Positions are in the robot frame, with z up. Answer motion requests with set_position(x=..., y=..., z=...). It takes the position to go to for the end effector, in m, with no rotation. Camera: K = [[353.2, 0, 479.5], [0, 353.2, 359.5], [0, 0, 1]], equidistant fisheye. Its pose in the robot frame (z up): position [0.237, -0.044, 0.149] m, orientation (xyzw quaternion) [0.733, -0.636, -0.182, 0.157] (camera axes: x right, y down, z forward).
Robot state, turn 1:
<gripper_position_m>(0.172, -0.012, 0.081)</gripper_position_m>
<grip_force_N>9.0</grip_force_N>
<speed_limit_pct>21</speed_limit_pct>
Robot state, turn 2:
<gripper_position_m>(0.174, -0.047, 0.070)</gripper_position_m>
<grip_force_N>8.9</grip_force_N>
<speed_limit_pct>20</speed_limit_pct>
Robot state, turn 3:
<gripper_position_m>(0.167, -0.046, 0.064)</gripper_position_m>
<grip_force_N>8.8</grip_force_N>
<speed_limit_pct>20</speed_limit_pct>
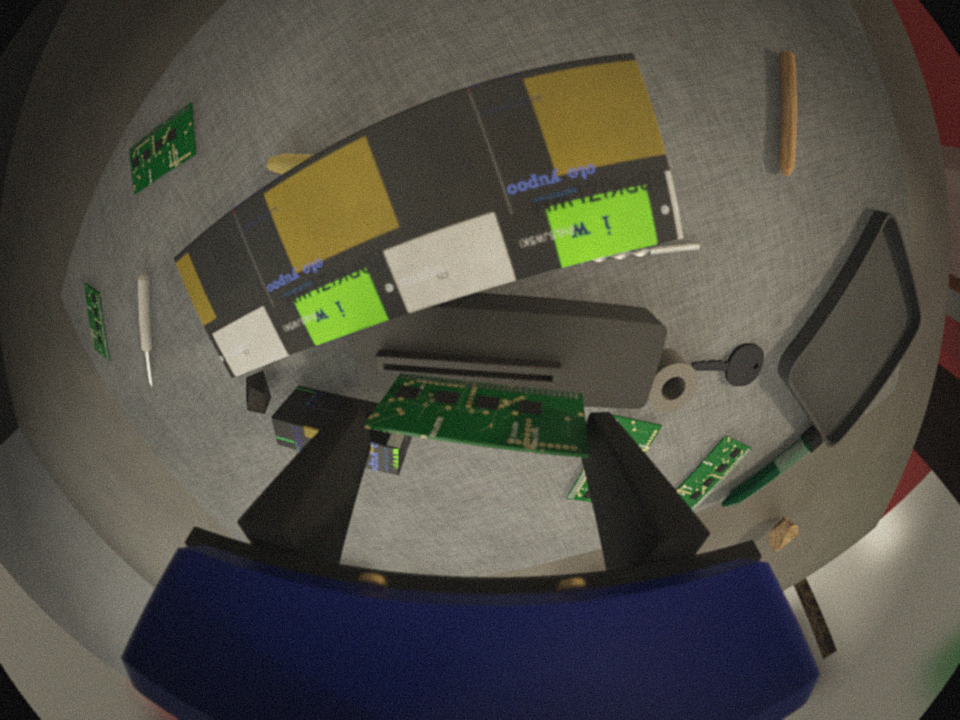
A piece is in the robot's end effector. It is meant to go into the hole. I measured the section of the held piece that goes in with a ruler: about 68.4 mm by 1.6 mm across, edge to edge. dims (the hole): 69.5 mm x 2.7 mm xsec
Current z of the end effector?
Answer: 0.064
